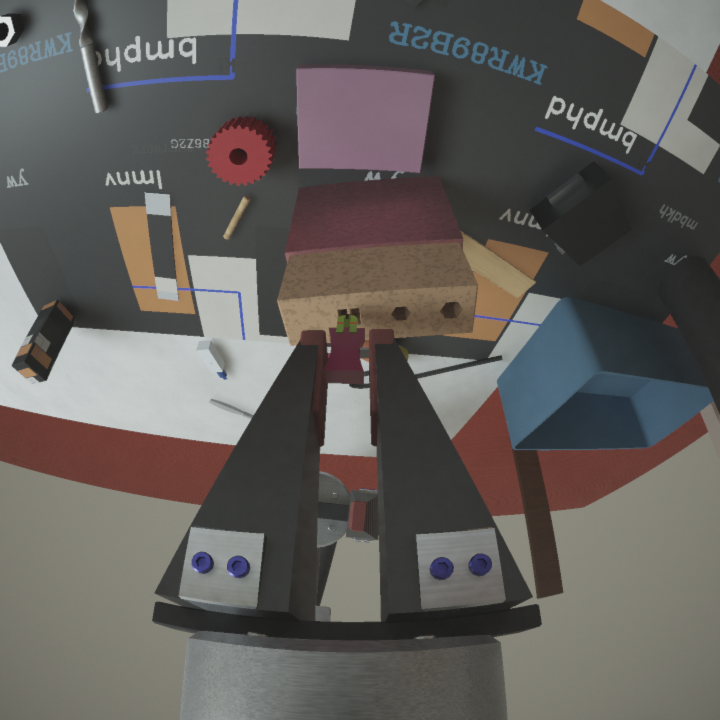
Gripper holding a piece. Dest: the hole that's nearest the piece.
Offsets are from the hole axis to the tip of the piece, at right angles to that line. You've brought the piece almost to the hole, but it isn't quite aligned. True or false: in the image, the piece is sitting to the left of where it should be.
True

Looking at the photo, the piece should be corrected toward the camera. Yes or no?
No

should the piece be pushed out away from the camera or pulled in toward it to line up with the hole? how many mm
pushed out away from the camera, 2 mm

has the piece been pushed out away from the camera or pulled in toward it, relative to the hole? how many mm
pulled in toward the camera, 2 mm

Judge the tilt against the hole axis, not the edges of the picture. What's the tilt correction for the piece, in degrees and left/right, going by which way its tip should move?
1.9° left

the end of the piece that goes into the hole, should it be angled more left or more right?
left
